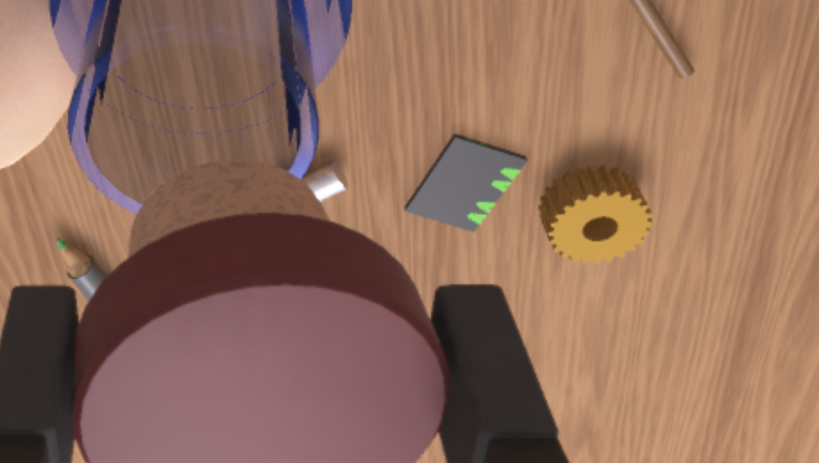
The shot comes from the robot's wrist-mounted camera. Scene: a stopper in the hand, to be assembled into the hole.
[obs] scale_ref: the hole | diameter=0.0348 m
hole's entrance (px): (192, 134)
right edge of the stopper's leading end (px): (326, 237)
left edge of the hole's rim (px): (84, 131)
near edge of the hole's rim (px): (193, 42)
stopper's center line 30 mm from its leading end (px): (256, 390)
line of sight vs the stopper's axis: 40°

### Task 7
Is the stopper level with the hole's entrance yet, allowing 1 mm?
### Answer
no
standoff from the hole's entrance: 13.2 mm
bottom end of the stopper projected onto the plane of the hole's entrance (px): (228, 186)

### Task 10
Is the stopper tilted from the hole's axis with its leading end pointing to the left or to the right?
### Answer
left

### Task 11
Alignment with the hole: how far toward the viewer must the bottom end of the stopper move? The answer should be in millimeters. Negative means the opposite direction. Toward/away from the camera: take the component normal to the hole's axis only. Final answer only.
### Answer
10.5

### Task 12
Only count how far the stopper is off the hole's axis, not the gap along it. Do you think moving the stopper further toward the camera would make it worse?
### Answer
No

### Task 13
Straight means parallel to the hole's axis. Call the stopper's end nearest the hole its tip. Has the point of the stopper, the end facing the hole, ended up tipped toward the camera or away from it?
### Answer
Away from it

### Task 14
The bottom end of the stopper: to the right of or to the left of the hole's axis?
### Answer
right

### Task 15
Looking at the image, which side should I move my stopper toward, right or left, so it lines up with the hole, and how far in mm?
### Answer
Left, 6.3 mm
